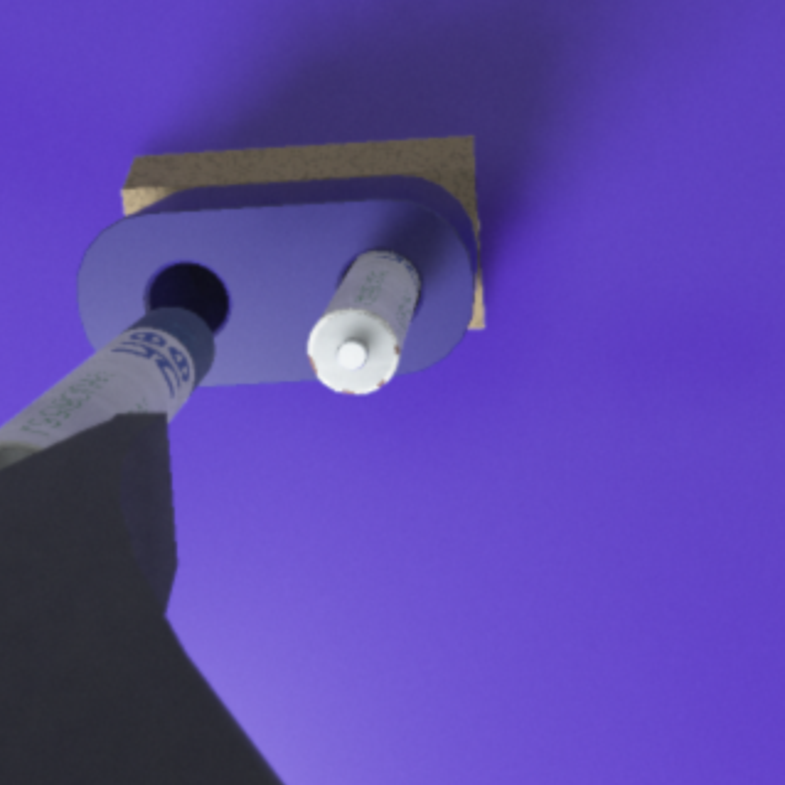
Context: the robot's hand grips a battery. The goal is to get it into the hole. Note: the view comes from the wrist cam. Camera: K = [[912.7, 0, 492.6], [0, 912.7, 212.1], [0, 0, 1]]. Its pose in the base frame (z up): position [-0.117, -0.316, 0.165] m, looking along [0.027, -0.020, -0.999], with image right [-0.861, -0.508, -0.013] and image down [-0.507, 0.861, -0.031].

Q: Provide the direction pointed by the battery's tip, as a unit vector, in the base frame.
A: [0.15, -0.09, -0.98]
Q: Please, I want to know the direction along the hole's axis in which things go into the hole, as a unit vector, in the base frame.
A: [0.12, -0.18, -0.98]
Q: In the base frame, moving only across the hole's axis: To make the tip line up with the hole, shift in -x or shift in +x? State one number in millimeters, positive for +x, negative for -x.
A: 3.9
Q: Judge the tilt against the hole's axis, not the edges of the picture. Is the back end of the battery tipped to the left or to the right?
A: right
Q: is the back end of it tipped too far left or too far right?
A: right
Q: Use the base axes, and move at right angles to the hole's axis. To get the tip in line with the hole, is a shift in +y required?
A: yes
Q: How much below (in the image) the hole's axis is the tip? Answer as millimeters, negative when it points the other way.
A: 0.1
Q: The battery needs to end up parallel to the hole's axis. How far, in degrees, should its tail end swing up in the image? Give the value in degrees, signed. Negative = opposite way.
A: -3.7
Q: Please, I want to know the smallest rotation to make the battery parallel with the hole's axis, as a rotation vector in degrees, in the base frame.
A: [-5, 2, -1]
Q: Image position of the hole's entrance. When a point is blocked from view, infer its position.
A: (187, 302)
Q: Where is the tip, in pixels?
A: (172, 348)
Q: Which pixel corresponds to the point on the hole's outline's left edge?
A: (147, 302)
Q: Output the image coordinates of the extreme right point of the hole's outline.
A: (227, 302)
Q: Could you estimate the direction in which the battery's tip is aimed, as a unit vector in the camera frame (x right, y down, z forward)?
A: [-0.07, -0.13, 0.99]
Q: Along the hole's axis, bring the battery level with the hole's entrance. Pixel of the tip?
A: (218, 302)
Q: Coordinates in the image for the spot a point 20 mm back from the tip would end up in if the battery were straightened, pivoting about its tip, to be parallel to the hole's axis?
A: (103, 415)
